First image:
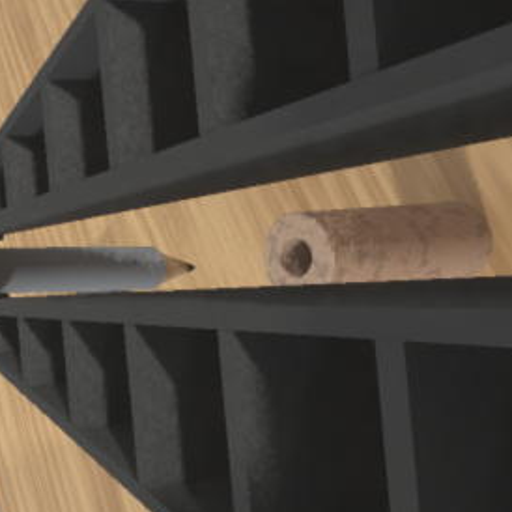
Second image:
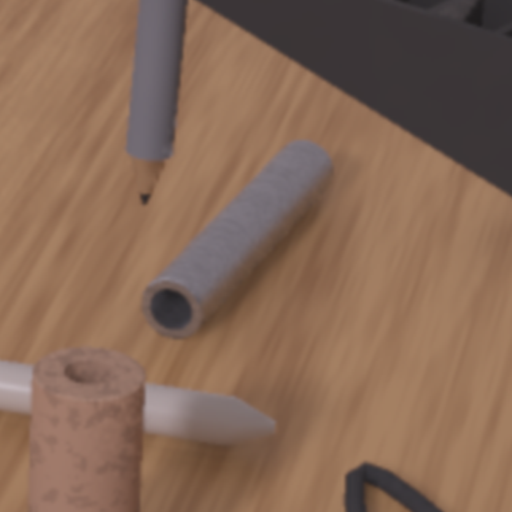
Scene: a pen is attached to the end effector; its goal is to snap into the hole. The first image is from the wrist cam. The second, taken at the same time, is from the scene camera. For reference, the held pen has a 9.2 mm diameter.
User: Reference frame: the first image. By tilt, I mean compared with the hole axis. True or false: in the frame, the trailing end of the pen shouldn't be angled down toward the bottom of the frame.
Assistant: False
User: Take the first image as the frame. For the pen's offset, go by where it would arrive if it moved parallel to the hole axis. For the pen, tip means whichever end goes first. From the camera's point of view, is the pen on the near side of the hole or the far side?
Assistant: The near side.
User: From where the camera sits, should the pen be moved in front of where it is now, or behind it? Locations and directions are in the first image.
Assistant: behind
